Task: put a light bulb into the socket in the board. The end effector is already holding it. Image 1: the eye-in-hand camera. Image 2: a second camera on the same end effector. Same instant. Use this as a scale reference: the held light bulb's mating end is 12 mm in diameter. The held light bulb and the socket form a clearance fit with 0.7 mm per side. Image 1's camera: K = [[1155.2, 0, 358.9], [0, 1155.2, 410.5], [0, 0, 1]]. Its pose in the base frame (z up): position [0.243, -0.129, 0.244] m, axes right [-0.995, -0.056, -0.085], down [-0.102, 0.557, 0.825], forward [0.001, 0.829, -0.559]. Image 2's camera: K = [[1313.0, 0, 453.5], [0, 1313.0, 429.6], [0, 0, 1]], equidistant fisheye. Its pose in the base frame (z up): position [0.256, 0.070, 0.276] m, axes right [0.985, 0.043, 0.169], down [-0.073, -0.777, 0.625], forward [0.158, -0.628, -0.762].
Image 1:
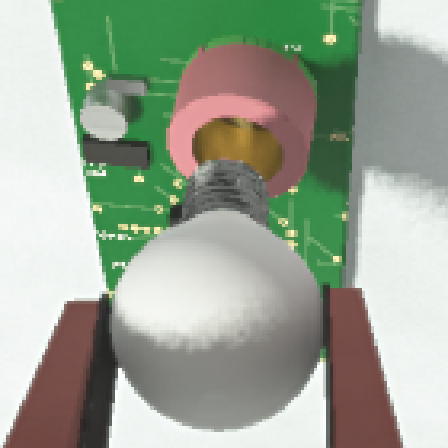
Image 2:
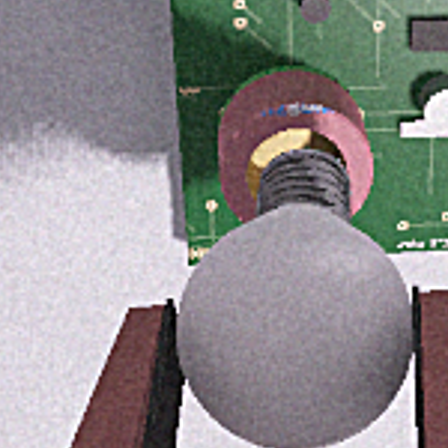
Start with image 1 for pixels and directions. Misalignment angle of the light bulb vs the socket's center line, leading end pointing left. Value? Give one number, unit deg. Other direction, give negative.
5.1
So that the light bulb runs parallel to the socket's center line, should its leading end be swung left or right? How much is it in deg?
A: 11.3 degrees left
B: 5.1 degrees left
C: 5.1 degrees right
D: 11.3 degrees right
C
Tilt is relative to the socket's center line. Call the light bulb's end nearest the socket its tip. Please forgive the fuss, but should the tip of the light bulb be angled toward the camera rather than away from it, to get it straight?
Yes
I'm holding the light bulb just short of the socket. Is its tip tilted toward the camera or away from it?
Away from the camera.
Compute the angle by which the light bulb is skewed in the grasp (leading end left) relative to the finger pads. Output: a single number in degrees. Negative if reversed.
0.0
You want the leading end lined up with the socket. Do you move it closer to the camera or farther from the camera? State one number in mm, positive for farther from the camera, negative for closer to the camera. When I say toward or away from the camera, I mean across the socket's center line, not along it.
-2
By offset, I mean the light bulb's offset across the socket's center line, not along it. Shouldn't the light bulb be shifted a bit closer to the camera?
Yes
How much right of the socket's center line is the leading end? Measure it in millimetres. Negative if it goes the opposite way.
0
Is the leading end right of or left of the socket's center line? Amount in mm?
0 mm
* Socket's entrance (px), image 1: [237, 152]
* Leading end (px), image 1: [226, 191]
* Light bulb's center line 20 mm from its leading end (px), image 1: [221, 285]
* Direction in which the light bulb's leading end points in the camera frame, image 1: [-0.04, -0.74, 0.67]
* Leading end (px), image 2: [305, 183]
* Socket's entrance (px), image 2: [297, 174]
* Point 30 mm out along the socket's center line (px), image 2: [315, 299]
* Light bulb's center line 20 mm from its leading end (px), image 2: [298, 287]
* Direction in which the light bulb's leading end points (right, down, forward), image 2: [-0.04, -0.74, 0.67]
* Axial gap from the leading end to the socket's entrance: 6 mm
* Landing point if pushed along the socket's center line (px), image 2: [302, 162]
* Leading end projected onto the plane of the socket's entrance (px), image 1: [232, 161]
